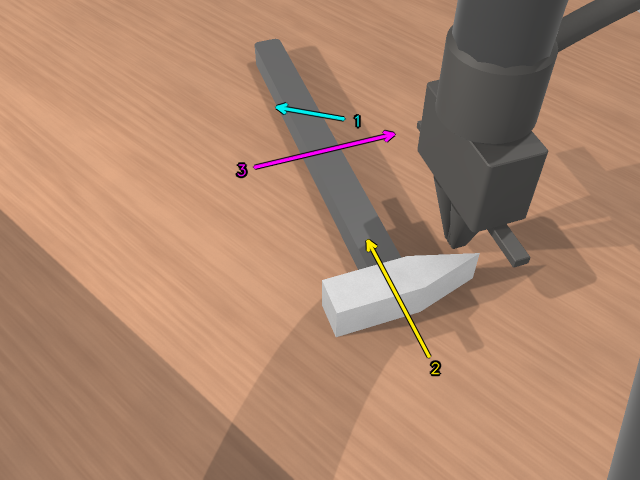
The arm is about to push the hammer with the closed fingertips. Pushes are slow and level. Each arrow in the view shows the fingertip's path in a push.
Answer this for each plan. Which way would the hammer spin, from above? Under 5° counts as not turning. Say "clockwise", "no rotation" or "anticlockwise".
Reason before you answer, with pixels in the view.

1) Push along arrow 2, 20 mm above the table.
Center of mass: (377, 265)
Path: (428, 356) to (368, 241)
Looking along the push, its line passes 1 mm left of the center of mass.
That leaves almost no lever to turn it.
Answer: no rotation
